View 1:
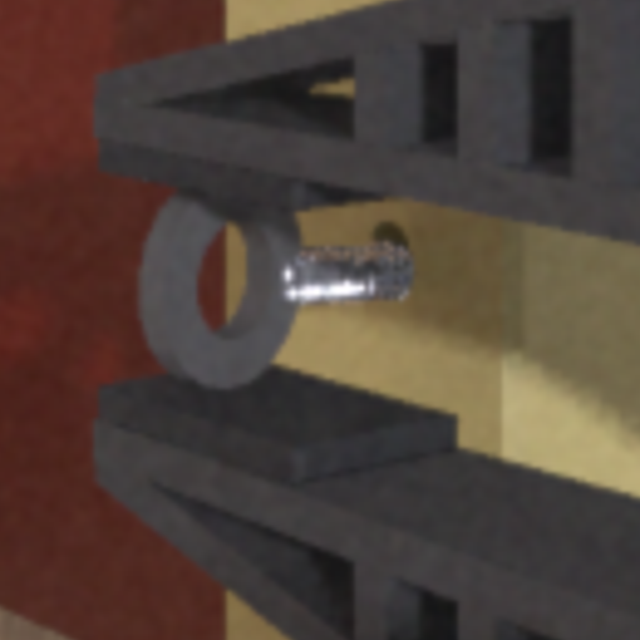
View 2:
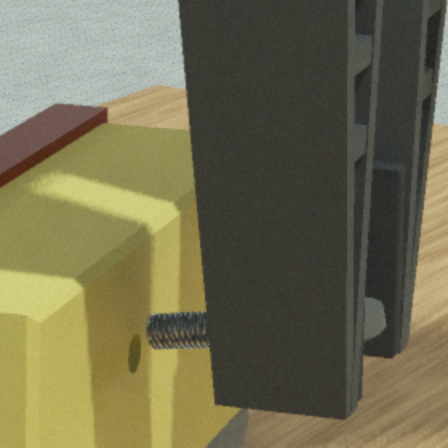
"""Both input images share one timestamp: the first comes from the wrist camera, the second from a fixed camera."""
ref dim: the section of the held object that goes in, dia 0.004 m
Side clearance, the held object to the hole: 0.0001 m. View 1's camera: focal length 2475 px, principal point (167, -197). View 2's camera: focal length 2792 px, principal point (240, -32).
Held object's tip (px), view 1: (394, 272)
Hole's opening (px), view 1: (389, 250)
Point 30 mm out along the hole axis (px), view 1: (51, 300)
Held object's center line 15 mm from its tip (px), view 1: (259, 276)
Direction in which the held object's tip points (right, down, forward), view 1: [0.67, 0.12, 0.73]
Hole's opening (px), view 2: (134, 353)
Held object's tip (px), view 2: (153, 331)
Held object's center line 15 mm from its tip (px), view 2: (282, 326)
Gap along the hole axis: 0.17 cm
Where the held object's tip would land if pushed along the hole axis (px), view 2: (138, 329)
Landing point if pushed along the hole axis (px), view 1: (411, 269)

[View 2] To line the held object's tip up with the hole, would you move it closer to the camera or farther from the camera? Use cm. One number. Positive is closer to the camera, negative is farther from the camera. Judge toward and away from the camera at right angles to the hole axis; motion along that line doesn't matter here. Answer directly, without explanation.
0.03

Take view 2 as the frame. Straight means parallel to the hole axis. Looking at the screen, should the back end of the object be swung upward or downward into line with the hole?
downward

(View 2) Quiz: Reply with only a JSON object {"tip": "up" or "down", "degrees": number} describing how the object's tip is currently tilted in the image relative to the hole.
{"tip": "down", "degrees": 7}

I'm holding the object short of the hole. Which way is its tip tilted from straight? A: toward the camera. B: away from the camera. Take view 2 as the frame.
B
